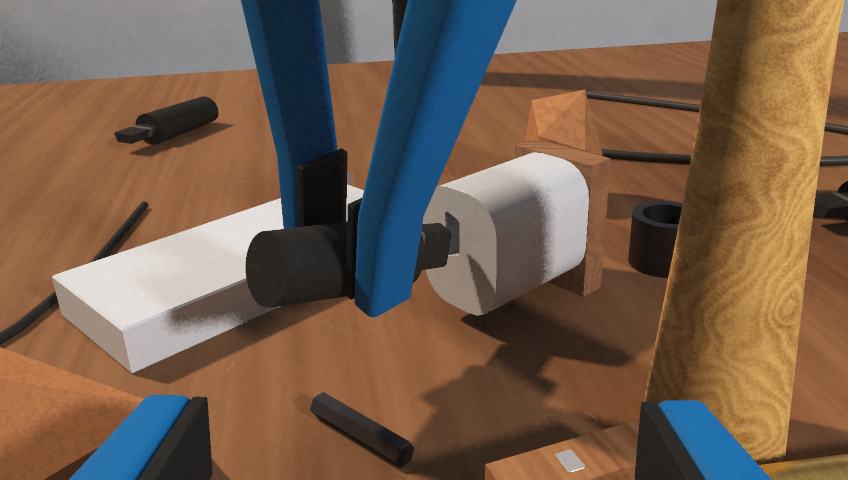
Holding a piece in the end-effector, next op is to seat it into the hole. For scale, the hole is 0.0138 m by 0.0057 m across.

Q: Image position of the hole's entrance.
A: (452, 235)
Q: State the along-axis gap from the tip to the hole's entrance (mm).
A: 4.9 mm
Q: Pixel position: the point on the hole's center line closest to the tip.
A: (439, 241)
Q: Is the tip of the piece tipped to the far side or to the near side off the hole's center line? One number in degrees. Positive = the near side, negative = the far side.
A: -12.6
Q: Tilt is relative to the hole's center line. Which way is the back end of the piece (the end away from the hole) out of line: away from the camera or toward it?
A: Toward it
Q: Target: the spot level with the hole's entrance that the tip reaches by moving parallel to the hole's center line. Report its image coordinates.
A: (455, 241)
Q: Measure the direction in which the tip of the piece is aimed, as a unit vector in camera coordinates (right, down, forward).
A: [0.66, -0.07, 0.75]
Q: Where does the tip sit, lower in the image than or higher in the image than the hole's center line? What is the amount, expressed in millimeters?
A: Lower, 1.8 mm
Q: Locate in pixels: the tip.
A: (442, 246)
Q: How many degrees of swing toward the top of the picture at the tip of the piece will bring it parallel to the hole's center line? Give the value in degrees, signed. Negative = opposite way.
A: 10.1
